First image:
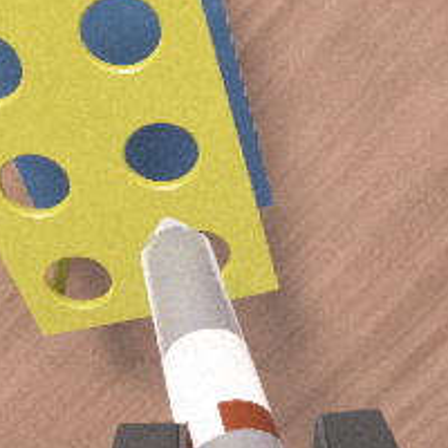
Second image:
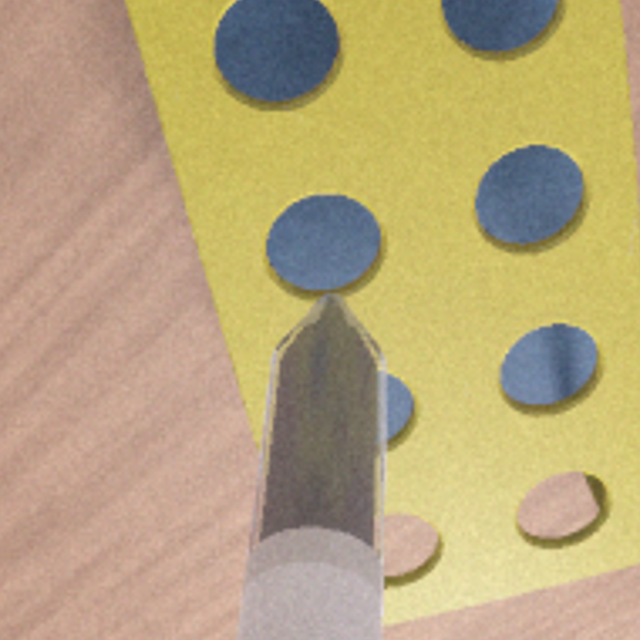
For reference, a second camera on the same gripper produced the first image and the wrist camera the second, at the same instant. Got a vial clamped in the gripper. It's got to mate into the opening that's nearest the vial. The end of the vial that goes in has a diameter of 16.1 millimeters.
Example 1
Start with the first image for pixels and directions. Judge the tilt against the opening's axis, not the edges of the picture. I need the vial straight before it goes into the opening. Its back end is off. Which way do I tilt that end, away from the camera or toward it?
Away from the camera.
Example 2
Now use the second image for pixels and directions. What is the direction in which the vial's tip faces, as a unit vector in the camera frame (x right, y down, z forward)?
[0.10, -0.62, 0.78]
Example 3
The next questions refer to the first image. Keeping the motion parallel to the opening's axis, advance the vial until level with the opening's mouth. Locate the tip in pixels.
[169, 168]
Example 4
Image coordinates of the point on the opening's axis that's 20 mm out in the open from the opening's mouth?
[160, 201]
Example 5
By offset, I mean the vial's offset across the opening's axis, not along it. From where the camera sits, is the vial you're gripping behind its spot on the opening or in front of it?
Behind
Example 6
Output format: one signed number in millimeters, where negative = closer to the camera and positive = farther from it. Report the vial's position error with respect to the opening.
3.6
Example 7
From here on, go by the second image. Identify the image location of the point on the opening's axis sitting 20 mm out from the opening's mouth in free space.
[339, 309]
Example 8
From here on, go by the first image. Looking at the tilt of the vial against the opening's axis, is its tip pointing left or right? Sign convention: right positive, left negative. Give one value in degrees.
-8
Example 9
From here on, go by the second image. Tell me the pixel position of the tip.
[332, 303]
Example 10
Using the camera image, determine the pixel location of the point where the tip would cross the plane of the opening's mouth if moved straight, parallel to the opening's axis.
[314, 228]
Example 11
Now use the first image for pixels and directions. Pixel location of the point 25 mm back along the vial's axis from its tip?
[184, 283]
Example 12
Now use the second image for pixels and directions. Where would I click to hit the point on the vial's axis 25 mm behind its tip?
[325, 418]
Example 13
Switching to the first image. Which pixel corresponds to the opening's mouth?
[161, 157]
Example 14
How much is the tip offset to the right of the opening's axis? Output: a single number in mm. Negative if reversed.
+2.1
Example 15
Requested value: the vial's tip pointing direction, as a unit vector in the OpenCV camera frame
[-0.20, -0.41, 0.89]
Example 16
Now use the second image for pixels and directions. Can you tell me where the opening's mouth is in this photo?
[324, 247]
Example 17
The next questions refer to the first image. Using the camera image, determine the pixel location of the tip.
[168, 224]
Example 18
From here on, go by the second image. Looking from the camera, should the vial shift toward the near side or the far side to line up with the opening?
Far side
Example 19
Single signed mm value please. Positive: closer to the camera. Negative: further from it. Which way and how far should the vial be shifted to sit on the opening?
-4.0
